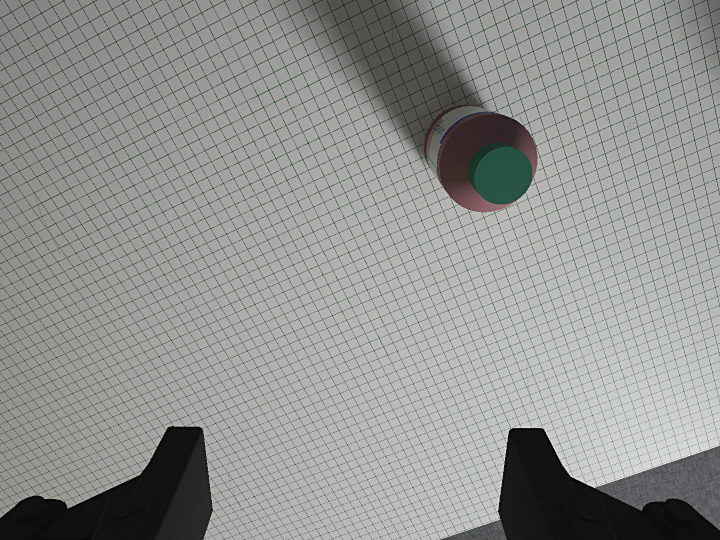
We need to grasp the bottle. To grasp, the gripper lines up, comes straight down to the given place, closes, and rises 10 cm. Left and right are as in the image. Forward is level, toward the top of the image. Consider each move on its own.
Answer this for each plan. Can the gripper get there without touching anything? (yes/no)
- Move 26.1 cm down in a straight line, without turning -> no
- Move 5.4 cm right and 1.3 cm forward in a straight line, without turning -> yes
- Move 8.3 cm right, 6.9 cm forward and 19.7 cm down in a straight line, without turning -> yes
